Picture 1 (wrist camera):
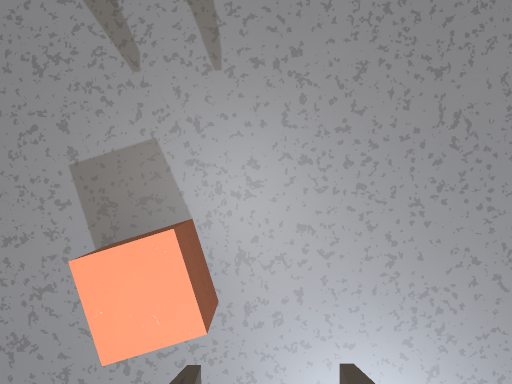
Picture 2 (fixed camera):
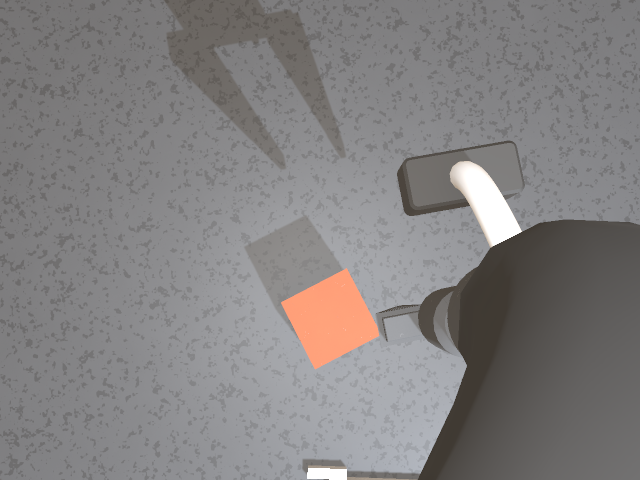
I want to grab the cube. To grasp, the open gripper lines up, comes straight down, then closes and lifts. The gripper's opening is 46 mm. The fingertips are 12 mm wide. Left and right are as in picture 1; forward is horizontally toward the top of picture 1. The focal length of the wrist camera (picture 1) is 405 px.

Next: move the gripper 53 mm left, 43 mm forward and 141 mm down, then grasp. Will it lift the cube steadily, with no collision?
No.

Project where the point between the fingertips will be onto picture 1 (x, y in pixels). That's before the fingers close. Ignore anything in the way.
[187, 216]

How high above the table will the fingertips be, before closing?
17 mm

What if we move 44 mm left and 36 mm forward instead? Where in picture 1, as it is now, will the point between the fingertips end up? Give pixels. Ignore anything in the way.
[136, 273]

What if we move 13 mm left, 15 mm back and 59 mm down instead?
[239, 350]

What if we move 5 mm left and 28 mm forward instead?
[255, 297]
